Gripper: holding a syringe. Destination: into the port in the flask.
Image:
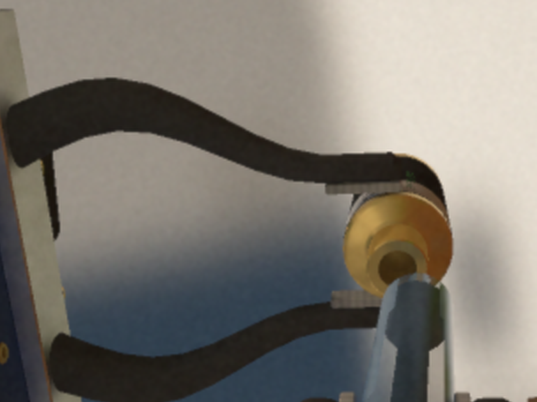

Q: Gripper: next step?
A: Swing the syringe's tail end 3° to the right, pivoting on its tip. Shift the syringe 4 mm to the left. Then push it straight in.
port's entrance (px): (397,269)
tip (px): (419,283)
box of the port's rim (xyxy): [378, 250, 417, 287]
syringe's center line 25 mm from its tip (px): (415,327)
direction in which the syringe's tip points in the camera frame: [0.11, -0.38, 0.92]
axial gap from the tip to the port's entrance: 10 mm
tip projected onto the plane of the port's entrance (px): (418,268)
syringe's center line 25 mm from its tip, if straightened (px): (421,327)
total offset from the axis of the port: 4 mm
